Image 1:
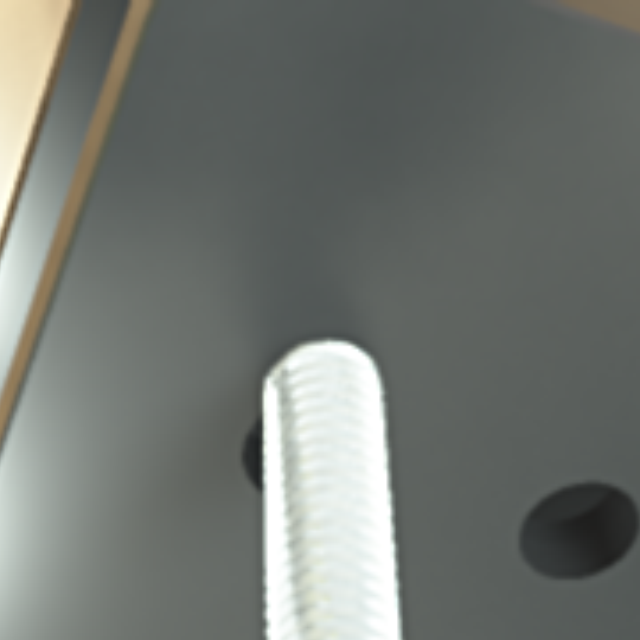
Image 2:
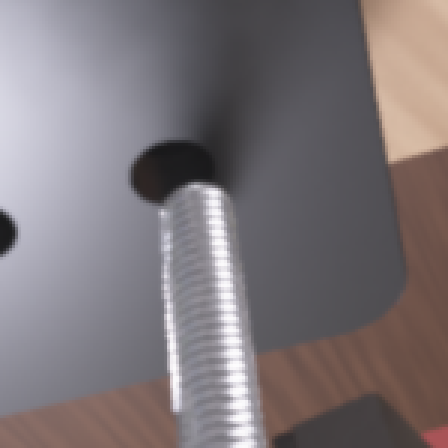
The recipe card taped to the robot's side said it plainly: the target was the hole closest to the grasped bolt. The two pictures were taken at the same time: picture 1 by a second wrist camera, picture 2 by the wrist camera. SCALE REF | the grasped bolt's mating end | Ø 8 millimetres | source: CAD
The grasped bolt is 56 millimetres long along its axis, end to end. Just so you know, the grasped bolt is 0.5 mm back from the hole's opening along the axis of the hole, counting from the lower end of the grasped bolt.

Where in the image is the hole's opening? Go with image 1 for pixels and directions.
[304, 452]
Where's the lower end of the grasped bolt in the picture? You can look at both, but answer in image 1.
[323, 386]
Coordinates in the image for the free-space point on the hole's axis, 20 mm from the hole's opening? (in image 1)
[330, 627]
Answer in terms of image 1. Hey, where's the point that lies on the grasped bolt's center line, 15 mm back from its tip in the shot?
[329, 527]
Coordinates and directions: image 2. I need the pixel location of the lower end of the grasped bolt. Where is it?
[196, 211]
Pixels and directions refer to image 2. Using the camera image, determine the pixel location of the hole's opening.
[171, 173]
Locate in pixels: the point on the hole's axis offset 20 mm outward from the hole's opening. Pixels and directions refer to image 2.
[183, 316]
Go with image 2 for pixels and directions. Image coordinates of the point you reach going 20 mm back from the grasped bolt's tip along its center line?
[209, 339]
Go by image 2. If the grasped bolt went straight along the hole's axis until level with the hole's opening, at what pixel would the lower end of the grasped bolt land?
[195, 208]
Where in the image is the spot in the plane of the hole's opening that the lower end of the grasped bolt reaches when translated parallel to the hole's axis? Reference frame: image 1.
[322, 382]
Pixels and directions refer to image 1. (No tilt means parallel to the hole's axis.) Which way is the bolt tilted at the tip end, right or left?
Right
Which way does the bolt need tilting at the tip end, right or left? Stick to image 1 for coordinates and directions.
Left
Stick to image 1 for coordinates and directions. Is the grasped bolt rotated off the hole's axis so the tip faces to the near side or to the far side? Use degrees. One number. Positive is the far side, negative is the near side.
-4
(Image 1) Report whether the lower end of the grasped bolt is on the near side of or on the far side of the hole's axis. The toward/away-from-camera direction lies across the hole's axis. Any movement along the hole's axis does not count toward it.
Near side
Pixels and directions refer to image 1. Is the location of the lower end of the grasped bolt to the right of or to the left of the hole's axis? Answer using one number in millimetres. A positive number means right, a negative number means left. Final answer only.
2.0
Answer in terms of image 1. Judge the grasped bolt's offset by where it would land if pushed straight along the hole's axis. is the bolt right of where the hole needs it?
yes
